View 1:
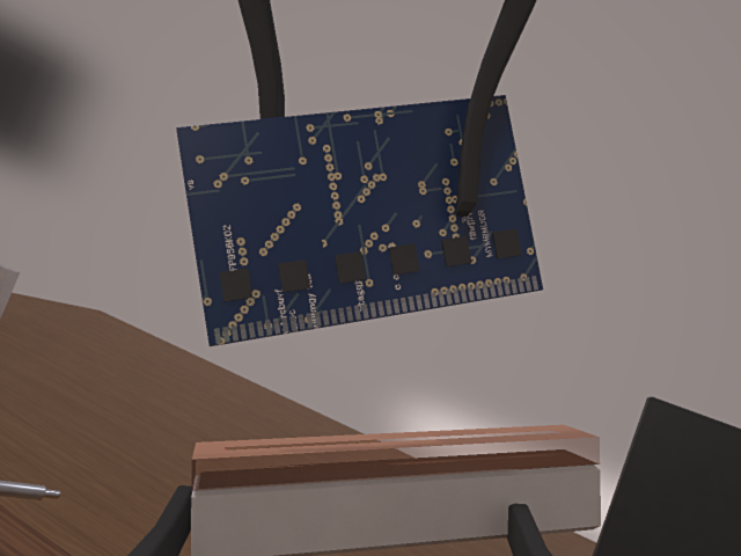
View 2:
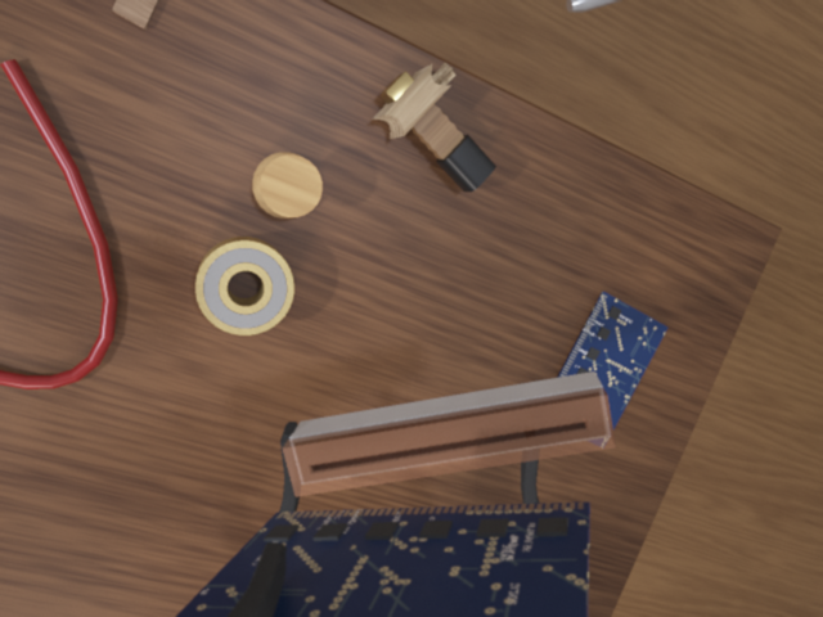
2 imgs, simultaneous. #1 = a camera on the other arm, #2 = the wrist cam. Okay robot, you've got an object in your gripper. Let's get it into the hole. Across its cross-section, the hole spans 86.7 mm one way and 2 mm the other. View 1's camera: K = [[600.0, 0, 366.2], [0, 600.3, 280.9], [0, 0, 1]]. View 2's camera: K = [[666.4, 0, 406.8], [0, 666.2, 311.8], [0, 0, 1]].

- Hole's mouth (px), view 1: (401, 439)
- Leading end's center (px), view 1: (385, 317)
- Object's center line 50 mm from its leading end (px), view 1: (351, 124)
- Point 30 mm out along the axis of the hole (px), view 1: (401, 321)
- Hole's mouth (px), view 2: (444, 448)
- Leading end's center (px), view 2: (422, 509)
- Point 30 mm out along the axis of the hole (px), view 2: (439, 495)
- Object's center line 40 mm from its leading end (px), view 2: (375, 598)
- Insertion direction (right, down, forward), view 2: [0.10, -0.22, 0.97]
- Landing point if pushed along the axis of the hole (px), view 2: (430, 458)
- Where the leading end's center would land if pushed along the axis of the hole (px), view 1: (385, 443)
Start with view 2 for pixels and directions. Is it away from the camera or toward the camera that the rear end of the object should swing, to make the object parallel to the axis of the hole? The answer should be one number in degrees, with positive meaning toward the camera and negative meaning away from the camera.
-1
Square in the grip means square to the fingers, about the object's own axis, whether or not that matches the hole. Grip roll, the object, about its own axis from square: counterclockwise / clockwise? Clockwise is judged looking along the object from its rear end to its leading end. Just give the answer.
Counterclockwise
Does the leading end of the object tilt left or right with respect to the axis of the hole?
Right
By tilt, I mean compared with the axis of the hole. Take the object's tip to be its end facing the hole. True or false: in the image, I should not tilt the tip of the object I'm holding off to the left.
False
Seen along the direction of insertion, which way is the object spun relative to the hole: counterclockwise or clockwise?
It's spun clockwise.
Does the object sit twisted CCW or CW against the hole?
It sits twisted 2° CW.
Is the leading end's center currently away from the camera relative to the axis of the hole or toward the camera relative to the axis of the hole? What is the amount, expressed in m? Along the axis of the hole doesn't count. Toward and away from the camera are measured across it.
Away, 0.0042 m
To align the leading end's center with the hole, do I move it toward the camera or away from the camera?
Toward
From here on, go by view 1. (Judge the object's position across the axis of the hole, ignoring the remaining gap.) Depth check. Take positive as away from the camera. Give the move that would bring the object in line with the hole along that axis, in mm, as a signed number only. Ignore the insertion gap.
+4.0
